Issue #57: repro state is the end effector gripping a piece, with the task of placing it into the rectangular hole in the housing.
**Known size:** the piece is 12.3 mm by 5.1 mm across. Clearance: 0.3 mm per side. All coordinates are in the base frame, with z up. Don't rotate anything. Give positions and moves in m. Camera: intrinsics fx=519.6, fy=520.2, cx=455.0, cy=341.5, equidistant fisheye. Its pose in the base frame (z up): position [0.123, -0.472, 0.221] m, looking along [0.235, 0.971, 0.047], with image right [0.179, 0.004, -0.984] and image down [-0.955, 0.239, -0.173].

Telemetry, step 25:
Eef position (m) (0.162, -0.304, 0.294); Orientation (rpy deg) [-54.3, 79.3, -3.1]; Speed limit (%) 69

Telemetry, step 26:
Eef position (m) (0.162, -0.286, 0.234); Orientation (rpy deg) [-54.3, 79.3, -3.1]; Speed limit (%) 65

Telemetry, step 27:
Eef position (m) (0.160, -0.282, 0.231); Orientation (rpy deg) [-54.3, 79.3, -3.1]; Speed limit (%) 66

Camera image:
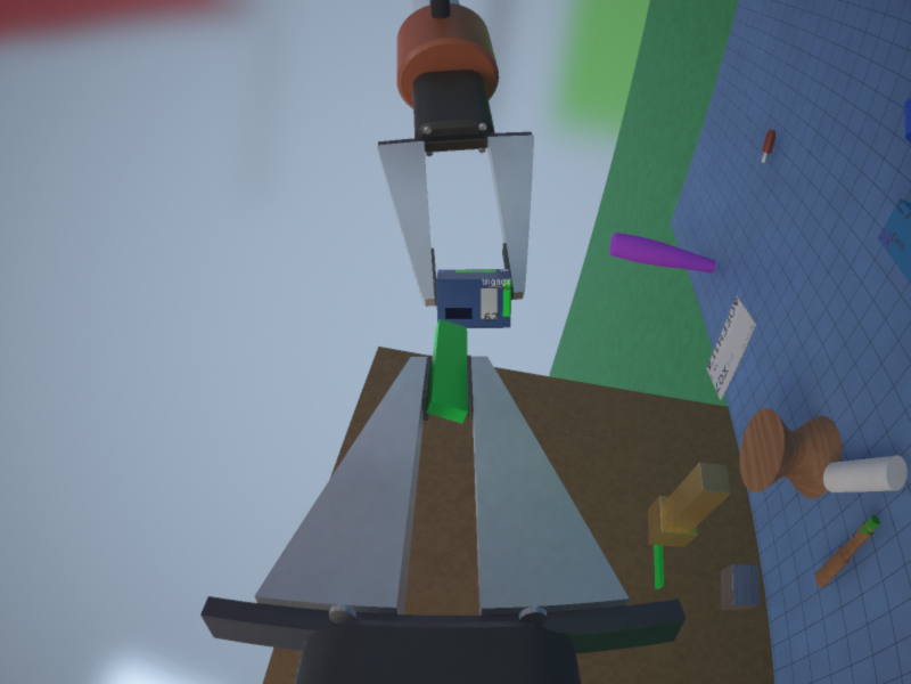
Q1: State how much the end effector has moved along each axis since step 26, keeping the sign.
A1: (-0.002, 0.004, -0.003)
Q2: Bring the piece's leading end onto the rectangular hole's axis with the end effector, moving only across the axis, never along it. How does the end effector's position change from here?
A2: (-0.002, 0.002, -0.003)
